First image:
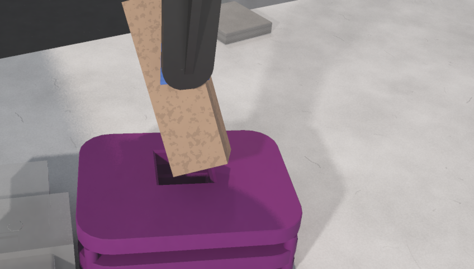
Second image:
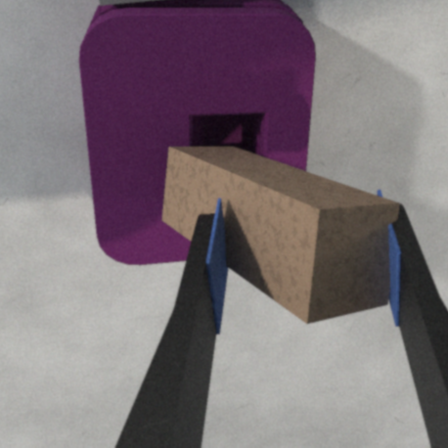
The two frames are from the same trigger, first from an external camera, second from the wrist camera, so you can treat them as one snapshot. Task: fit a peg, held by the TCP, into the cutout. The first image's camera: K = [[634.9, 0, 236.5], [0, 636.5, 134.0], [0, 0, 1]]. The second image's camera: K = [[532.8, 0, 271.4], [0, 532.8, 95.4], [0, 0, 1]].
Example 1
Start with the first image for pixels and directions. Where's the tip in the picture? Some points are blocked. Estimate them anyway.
[203, 162]
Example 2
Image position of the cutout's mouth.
[184, 165]
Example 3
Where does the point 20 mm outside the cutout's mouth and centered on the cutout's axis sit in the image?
[185, 127]
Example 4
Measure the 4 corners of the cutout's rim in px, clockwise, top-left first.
[155, 151], [207, 149], [214, 181], [158, 183]
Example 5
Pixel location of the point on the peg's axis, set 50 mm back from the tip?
[170, 47]
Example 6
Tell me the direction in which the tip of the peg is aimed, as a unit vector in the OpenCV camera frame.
[0.26, 0.94, 0.21]
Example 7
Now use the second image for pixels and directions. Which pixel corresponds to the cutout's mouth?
[228, 148]
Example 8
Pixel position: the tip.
[199, 182]
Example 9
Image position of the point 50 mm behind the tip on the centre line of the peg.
[293, 229]
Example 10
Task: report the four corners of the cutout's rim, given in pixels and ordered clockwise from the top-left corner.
[192, 117], [265, 114], [262, 177], [192, 181]
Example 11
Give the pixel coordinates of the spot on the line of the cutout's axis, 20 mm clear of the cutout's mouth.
[236, 180]
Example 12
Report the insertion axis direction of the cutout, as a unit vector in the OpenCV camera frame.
[-0.19, -0.39, 0.90]
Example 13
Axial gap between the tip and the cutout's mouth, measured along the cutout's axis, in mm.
9.1 mm
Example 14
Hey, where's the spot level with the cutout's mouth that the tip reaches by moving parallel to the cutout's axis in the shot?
[197, 167]
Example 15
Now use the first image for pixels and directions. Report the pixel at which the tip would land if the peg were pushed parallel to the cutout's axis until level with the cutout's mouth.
[202, 179]
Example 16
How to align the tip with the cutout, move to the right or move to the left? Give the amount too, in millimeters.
left, 8.2 mm
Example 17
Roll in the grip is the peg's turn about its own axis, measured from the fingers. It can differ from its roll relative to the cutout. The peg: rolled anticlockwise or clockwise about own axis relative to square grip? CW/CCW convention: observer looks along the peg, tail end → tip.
clockwise
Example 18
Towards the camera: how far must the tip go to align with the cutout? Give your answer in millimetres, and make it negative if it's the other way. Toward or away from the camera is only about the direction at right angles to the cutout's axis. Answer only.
-9.3
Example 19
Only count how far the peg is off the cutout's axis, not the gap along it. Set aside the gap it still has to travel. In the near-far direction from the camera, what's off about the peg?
It's too near the camera.
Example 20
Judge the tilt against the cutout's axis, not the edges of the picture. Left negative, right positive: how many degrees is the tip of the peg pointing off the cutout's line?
18°
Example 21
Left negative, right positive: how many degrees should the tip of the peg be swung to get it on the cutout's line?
-18°
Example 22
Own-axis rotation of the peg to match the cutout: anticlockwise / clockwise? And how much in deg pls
anticlockwise, 11 deg
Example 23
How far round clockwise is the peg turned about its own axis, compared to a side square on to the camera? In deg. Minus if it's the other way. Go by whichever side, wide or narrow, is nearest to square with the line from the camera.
10
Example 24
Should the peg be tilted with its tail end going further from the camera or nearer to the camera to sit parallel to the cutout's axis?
nearer
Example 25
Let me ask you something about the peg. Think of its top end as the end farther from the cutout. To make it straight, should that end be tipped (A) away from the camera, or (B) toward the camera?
B
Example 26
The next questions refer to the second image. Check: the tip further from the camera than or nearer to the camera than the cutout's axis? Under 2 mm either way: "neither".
further
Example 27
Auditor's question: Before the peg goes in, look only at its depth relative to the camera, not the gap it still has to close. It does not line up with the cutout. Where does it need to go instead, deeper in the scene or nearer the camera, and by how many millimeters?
Nearer the camera, 5.0 mm
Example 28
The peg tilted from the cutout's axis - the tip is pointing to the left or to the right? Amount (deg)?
left, 26 deg
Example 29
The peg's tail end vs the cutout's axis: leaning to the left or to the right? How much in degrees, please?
right, 26 deg
